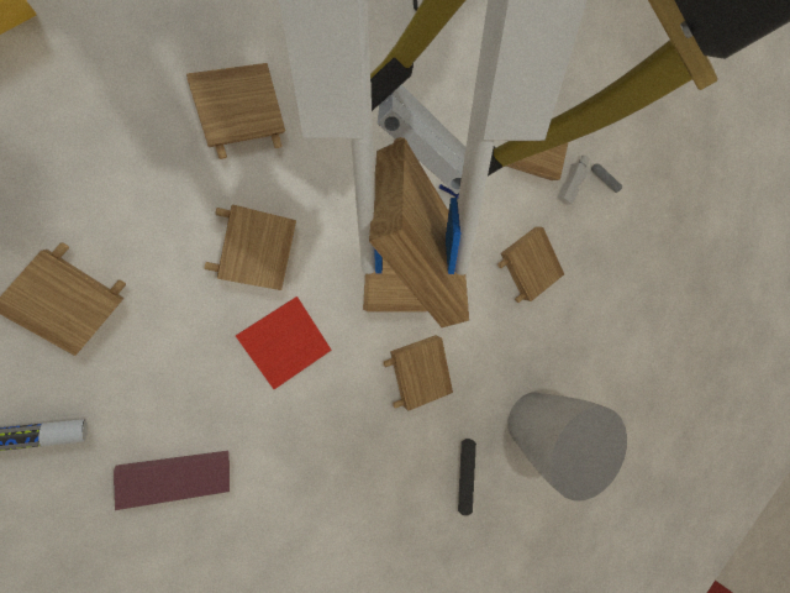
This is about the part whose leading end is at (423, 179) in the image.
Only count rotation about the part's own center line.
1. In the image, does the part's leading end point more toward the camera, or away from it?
away
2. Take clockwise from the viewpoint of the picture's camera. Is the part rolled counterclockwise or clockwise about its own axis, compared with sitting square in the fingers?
counterclockwise
